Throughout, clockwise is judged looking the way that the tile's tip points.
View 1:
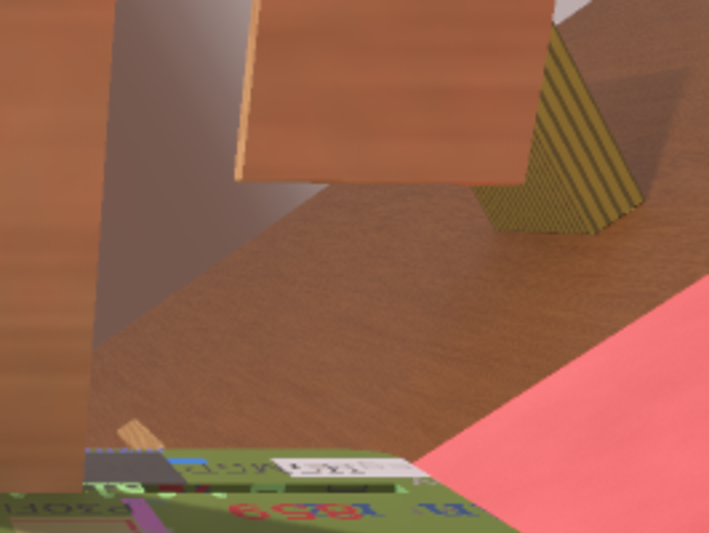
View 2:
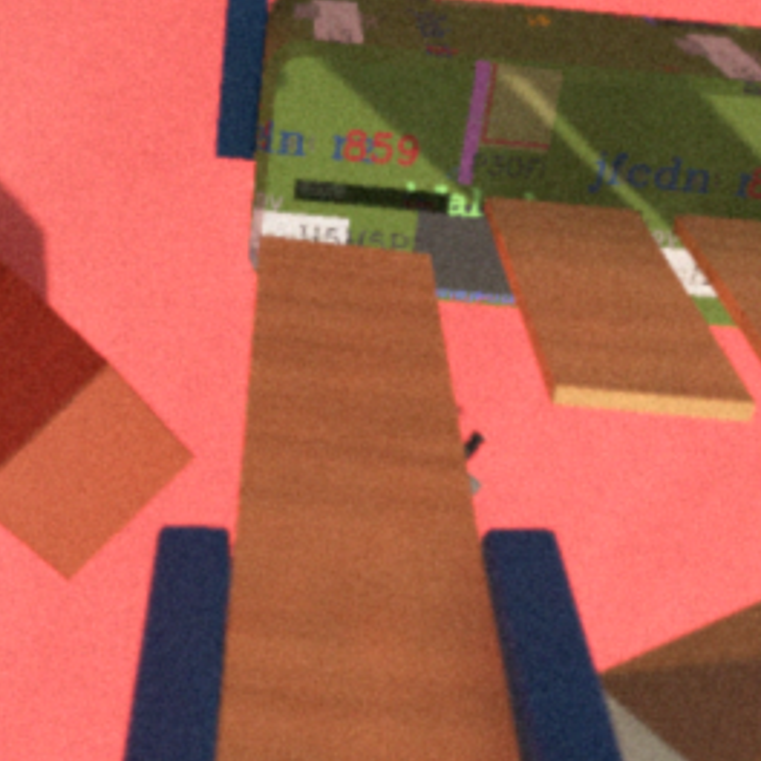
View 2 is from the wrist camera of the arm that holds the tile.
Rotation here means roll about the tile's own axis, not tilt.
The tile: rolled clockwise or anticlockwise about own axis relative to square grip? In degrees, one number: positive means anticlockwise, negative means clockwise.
-7
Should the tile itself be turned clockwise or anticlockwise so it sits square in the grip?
anticlockwise
